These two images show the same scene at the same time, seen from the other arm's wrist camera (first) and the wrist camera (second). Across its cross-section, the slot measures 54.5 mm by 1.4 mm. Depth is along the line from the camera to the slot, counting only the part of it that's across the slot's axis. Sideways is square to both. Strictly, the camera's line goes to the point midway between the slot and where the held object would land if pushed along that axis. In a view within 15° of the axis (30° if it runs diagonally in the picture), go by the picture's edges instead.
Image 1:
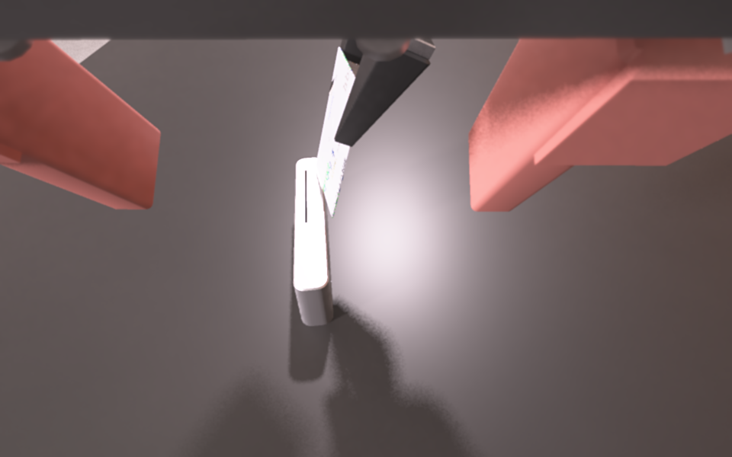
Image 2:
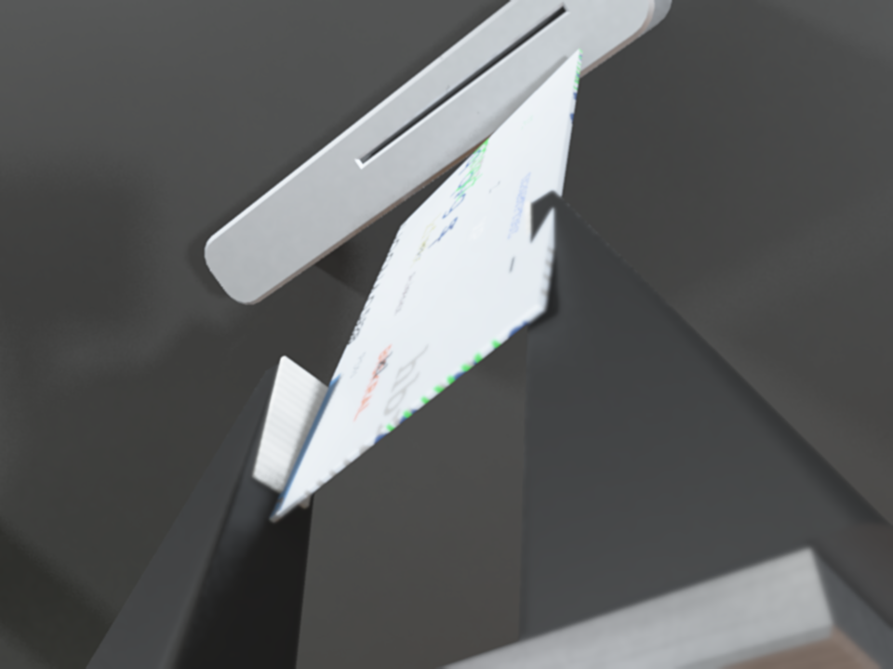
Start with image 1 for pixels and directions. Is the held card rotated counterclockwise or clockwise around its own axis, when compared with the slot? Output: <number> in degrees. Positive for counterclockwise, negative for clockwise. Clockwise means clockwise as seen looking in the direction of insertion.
10
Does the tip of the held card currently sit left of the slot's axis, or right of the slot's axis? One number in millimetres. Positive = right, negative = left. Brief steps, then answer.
Tip at [324, 189], slot at [305, 194]
Gap along the axis ≈ 2.7 mm
Pushed straight in, it lands at [324, 193]
Its miss has a component of 18.5 px right
Scale that way ≈ 1.49 px/mm
Offset = 18.5 / 1.49 = 12.4 mm
Final answer: 12.4
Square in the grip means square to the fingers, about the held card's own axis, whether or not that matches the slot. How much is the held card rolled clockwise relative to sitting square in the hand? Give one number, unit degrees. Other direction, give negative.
-10
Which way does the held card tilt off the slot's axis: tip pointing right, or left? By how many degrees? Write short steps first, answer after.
Tip at [324, 189]
50 mm back along its center line: [337, 126]
If it were straight, that would be at [316, 125]
The difference has a component of 21.3 px right
At about 1.69 px/mm, that's 21.3 / 1.69 = 12.6 mm
Its back end leans asin(12.6 / 50) = 15° that way, so its tip points left
Final answer: Left, 15 degrees
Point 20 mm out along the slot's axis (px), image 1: [302, 170]
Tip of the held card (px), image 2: [484, 145]
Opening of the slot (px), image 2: [454, 91]
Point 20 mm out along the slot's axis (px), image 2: [420, 106]
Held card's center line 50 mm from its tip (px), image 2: [440, 275]
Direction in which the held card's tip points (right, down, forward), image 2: [0.18, -0.59, 0.79]
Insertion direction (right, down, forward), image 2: [0.32, -0.39, 0.86]
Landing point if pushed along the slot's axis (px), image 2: [488, 143]
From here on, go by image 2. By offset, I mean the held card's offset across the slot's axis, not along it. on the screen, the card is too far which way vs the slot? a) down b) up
a
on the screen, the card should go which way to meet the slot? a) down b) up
b
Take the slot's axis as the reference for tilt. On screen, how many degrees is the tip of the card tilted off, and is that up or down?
15°, up
